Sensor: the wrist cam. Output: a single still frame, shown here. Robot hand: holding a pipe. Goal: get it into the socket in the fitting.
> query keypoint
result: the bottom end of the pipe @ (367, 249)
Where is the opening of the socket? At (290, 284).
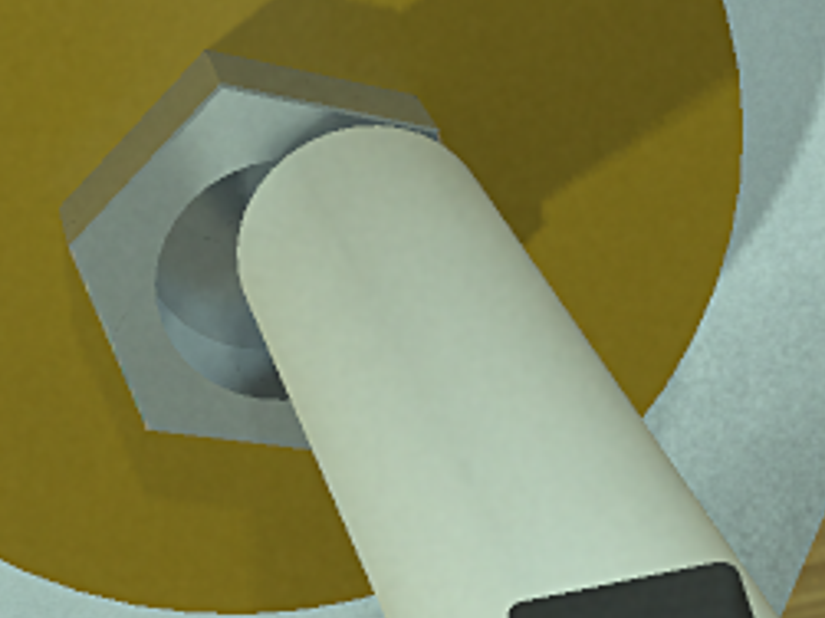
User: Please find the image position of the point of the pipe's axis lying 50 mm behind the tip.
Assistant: (495, 479)
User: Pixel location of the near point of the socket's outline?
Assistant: (233, 171)
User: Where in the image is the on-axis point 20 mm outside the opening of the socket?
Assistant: (325, 364)
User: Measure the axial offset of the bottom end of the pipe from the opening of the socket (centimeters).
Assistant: 0.22 cm
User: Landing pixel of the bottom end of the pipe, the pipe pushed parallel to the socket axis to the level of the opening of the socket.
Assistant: (362, 241)
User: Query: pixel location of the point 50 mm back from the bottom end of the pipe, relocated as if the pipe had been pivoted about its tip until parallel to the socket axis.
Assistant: (482, 470)
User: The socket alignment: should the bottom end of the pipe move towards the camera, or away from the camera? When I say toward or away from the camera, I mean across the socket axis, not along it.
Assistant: Away
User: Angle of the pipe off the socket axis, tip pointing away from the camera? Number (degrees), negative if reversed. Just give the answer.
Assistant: -2
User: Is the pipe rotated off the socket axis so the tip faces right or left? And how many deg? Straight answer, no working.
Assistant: Left, 1°
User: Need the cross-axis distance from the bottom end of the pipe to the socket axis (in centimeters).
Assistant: 0.99 cm
